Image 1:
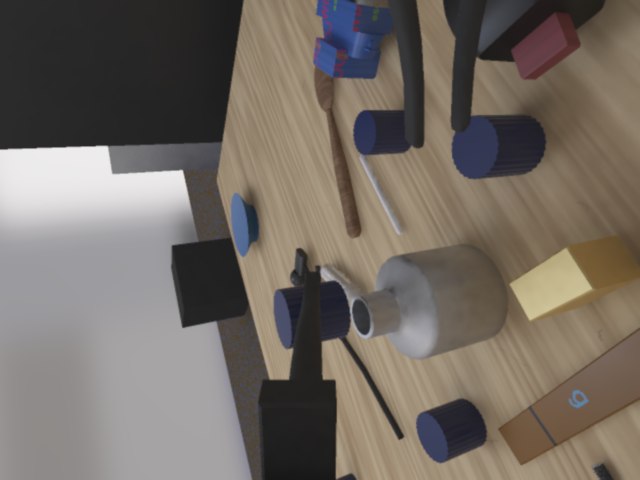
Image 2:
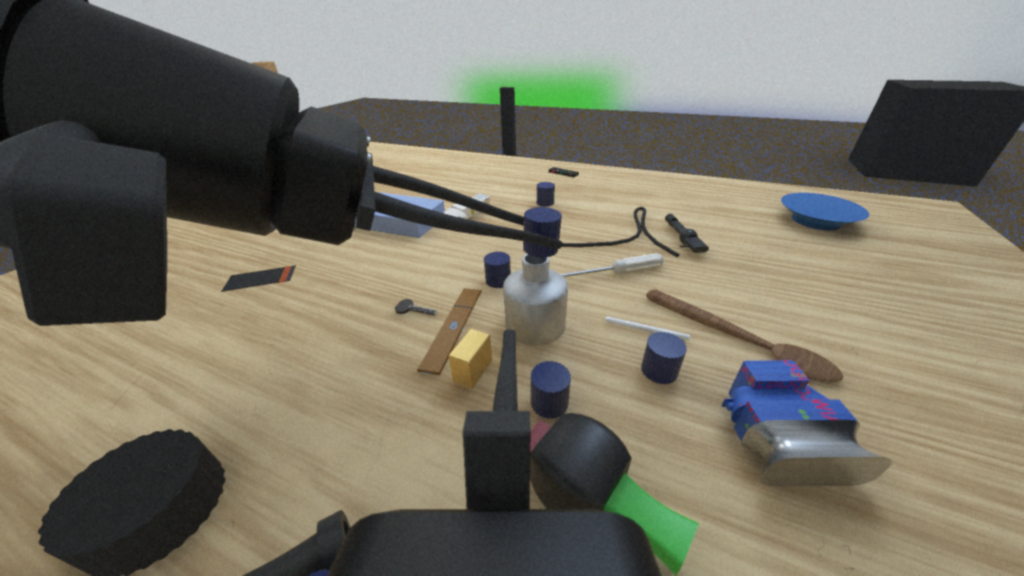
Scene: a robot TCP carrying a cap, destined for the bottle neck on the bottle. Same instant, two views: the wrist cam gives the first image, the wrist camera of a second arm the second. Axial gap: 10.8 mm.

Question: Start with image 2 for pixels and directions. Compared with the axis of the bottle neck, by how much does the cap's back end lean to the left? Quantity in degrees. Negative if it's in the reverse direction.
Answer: -3
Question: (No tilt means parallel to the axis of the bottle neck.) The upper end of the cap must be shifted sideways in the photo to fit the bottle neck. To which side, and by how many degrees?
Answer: Left, 3°
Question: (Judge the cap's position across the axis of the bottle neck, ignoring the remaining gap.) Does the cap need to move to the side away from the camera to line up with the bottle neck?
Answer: Yes
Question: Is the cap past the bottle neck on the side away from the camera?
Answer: No
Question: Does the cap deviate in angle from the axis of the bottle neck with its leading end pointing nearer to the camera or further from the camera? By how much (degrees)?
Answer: 1° nearer
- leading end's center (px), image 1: (338, 308)
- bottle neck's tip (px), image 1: (360, 317)
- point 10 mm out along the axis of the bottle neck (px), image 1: (340, 321)
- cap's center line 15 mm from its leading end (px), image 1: (305, 314)
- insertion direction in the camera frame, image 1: [0.90, -0.12, 0.41]
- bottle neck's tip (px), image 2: (535, 258)
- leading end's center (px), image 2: (540, 248)
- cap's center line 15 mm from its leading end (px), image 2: (541, 228)
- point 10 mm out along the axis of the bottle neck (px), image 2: (535, 246)
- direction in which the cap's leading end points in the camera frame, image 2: [-0.02, 0.82, 0.57]
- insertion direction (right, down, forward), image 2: [0.03, 0.81, 0.58]
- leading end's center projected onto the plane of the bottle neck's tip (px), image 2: (540, 262)
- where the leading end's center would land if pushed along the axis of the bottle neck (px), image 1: (360, 303)
